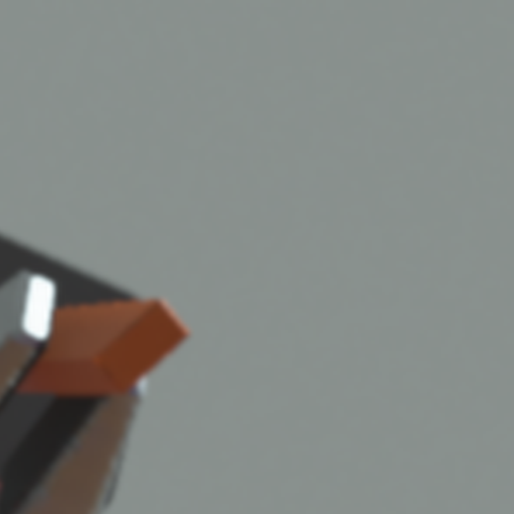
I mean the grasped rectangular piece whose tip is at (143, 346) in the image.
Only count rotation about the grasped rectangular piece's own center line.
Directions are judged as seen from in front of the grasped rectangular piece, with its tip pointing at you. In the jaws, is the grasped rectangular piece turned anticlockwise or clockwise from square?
clockwise
